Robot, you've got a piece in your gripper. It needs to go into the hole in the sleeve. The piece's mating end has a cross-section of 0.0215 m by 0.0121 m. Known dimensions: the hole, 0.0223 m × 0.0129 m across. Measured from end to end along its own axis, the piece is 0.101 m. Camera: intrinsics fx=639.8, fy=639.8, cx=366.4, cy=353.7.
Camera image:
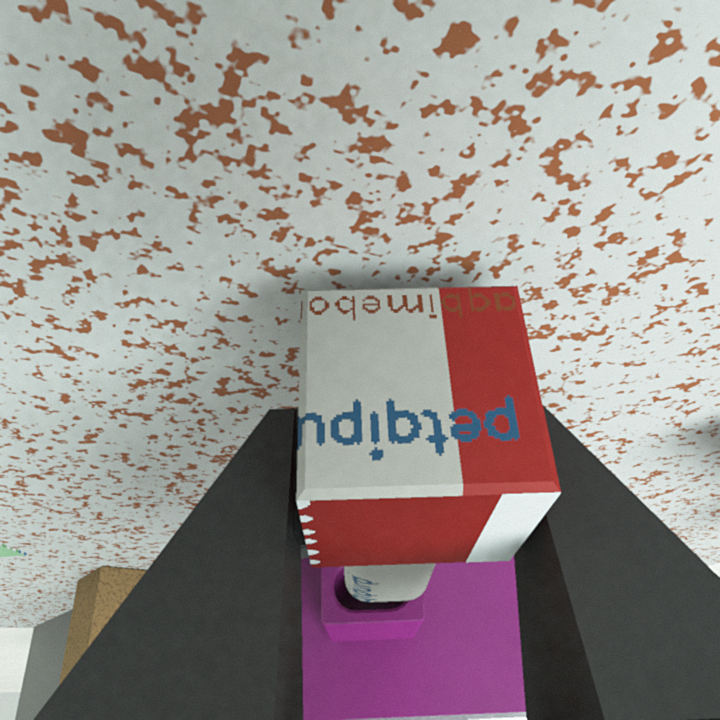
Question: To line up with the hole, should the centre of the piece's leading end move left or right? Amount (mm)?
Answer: left, 3.5 mm
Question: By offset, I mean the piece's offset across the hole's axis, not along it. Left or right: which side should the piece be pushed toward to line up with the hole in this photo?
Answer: left
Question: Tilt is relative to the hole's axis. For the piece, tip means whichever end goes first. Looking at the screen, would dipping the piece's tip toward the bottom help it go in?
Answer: No
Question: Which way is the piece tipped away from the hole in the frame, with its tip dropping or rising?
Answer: dropping
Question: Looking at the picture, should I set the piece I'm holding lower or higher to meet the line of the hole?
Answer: higher
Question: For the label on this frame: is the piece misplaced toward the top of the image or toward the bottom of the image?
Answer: Bottom
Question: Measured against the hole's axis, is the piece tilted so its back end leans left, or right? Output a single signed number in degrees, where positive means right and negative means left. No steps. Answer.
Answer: 0.7
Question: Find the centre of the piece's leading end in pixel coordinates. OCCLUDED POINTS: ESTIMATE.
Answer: (386, 577)
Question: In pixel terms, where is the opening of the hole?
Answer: (372, 585)
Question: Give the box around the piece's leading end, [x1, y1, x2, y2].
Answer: [349, 557, 423, 598]
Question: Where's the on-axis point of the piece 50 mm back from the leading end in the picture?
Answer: (397, 513)
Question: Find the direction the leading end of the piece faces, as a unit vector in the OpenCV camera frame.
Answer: [-0.01, 0.54, 0.84]
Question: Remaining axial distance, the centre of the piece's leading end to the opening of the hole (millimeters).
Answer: Can't tell exactly when looking along the axis: roughly 8 to 29 mm. A side view would settle it.
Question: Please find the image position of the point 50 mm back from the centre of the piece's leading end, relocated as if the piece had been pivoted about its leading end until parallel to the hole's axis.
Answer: (394, 527)
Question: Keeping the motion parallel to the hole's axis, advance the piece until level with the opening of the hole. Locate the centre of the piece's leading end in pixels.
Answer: (384, 592)
